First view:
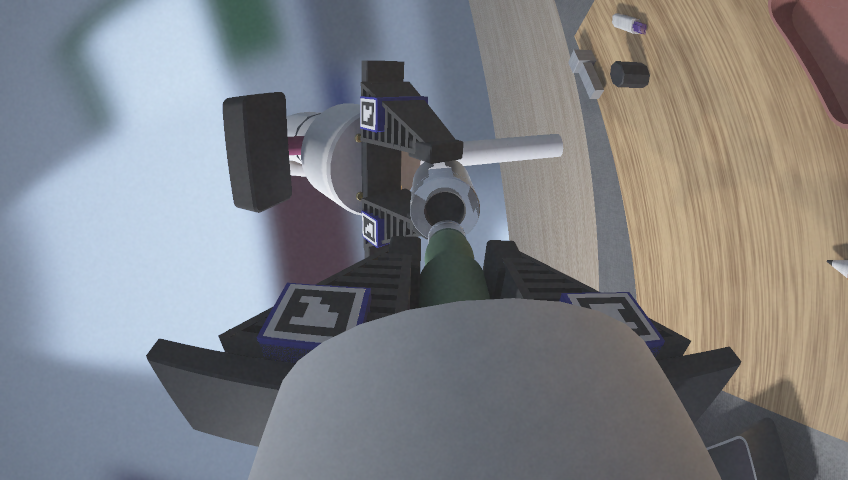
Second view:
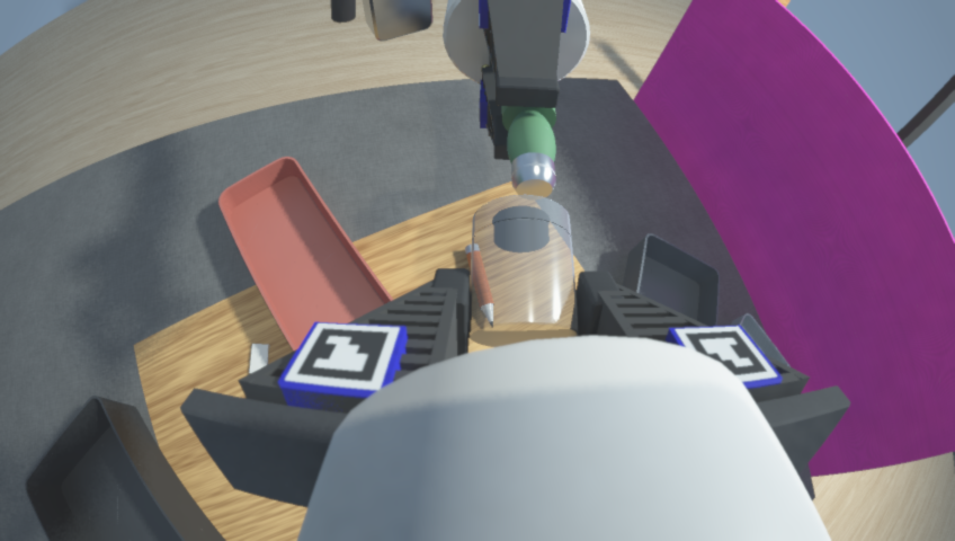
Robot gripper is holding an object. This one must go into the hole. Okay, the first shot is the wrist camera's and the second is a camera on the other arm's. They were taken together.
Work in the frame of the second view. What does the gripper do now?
Shift the object 4.4 mm left and 0.7 mm closer to the camera. Then guide it straight in.
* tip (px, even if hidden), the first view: (446, 234)
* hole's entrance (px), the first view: (445, 211)
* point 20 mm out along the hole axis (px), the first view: (448, 233)
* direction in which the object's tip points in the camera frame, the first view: [0.00, -0.46, 0.89]
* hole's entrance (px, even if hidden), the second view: (521, 221)
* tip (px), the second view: (534, 189)
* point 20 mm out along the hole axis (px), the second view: (519, 167)
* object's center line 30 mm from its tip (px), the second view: (529, 121)
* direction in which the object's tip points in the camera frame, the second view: [-0.03, 0.92, -0.40]
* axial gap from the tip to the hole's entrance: 11.5 mm
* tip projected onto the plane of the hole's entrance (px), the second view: (536, 222)
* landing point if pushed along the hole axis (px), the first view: (444, 221)
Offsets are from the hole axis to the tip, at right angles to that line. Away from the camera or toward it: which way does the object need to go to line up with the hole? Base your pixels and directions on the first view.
toward
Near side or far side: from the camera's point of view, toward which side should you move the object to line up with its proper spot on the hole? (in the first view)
Near side
